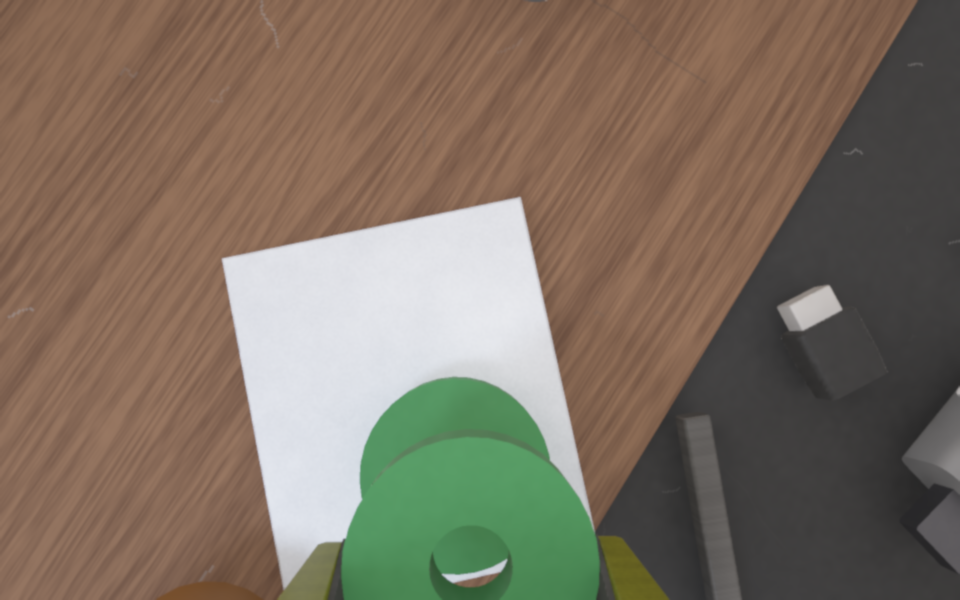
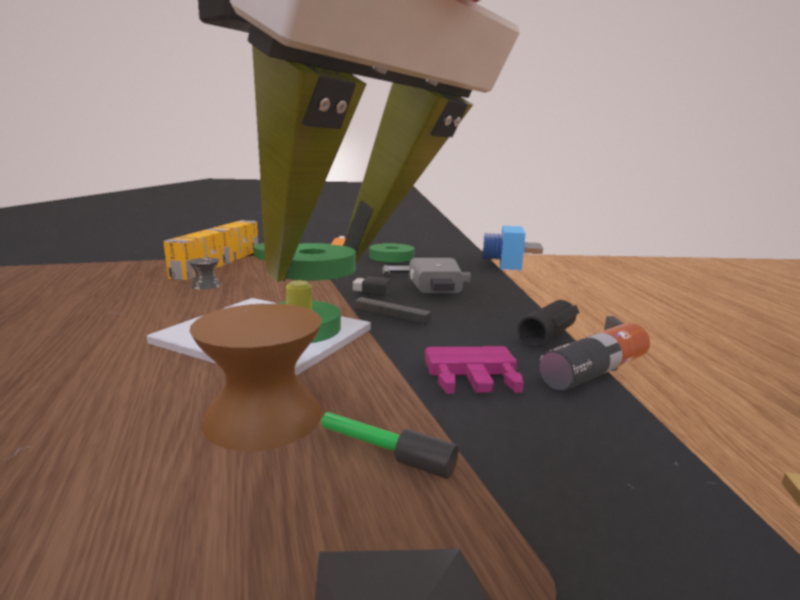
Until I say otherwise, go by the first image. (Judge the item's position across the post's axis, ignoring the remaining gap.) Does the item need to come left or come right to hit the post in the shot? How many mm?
Left, 4 mm

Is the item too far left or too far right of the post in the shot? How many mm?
Right, 4 mm

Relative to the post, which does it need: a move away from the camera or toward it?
toward

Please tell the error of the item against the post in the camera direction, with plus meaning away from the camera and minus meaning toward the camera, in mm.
+8 mm

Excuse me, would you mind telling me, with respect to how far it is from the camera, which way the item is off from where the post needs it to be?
Too far from the camera
